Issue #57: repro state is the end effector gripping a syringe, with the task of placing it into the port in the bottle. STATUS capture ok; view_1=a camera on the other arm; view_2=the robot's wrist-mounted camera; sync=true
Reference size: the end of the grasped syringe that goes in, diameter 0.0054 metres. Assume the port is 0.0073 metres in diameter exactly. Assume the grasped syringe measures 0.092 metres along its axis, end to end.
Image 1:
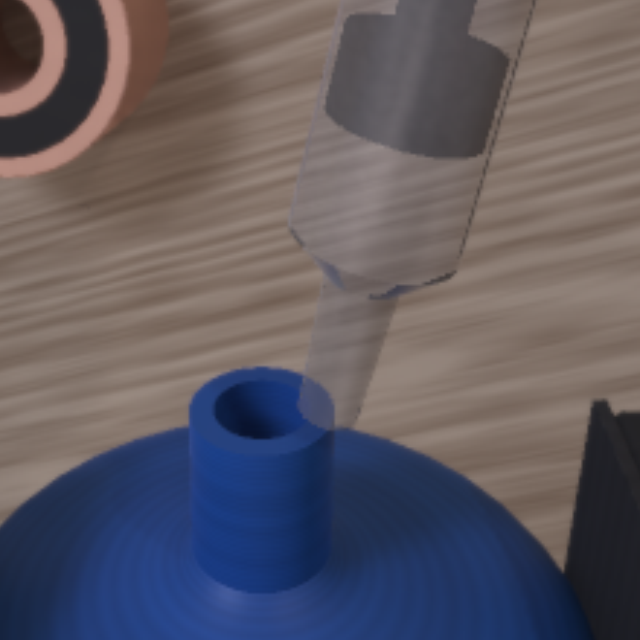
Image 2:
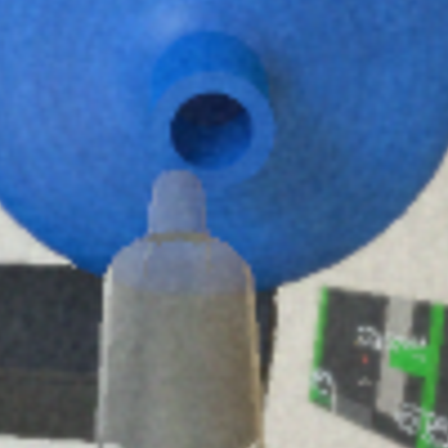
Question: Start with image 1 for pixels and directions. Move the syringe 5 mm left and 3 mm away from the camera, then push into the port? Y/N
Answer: No. Tilt the syringe's back end 12° left, pivoting on its tip. Then make that move, and guide it straight in.
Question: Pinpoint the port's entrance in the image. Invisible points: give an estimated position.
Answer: [261, 408]
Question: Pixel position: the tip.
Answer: [327, 411]
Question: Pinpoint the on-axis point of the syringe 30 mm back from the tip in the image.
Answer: [435, 8]
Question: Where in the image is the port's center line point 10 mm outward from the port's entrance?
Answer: [261, 287]
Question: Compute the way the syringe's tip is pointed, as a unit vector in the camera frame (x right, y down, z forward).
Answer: [-0.21, 0.94, 0.26]
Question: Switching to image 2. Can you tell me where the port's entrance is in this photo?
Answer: [211, 131]
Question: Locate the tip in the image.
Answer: [177, 190]
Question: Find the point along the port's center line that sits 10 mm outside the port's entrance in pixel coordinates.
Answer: [214, 176]
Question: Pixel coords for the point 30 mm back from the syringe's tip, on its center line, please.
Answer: [180, 437]
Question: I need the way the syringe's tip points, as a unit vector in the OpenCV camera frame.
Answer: [-0.01, -0.57, 0.82]
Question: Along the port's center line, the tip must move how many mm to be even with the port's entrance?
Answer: 2 mm
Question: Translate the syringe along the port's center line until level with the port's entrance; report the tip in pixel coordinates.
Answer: [177, 181]
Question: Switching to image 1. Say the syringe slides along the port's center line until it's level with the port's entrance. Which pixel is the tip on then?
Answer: [327, 433]
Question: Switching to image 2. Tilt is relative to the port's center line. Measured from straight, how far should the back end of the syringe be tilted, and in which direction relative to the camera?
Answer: 12°, toward the camera
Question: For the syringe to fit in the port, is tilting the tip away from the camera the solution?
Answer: Yes
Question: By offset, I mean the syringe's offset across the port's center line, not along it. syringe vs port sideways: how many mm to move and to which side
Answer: 3 mm, right
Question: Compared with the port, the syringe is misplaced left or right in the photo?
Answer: Left
